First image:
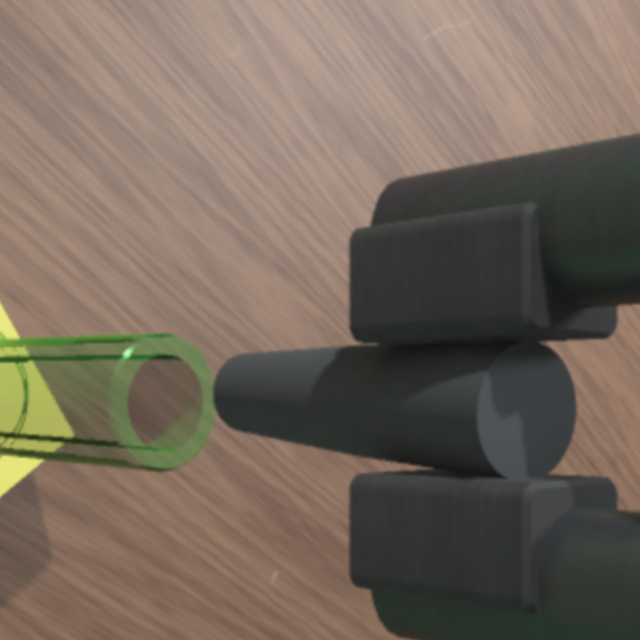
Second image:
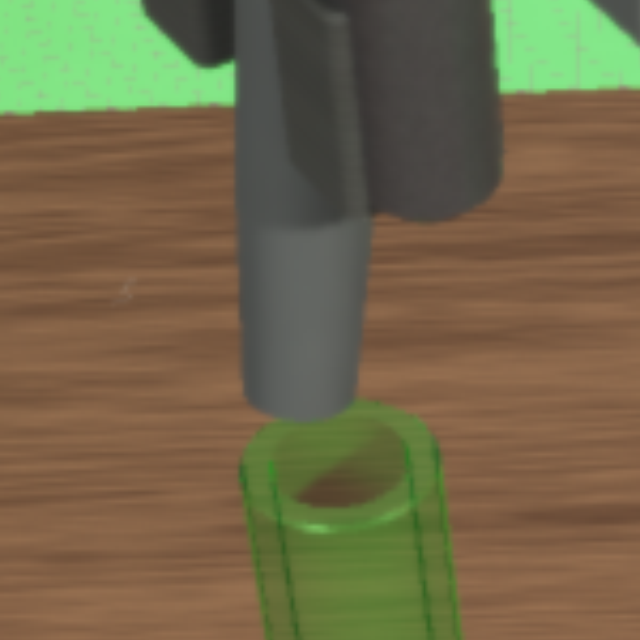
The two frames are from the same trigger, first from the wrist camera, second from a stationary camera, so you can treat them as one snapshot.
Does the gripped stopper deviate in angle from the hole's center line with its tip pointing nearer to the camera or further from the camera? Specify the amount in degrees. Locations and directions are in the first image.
Further, 10°

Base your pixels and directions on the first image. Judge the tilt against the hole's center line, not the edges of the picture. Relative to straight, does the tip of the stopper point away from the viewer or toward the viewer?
away

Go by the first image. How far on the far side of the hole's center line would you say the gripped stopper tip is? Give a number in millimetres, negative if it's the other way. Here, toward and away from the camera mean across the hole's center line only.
+3.3

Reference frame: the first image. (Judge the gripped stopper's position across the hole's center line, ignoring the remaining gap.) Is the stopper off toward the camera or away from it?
away

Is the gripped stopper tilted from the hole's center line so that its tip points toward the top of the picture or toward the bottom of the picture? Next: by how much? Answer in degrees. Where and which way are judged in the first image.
Up, 1°
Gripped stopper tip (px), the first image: (246, 392)
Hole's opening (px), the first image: (166, 402)
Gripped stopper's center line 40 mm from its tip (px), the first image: (498, 409)
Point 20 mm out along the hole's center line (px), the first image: (283, 406)
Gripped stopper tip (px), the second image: (299, 389)
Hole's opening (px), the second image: (339, 461)
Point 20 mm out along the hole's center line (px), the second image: (313, 275)
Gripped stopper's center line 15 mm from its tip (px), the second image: (304, 233)
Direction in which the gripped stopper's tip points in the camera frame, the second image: [-0.12, 0.76, 0.64]
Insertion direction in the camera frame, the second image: [0.00, 0.68, 0.73]
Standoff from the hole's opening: 10.6 mm
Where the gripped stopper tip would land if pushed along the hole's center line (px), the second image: (313, 486)
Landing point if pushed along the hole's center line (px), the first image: (187, 391)
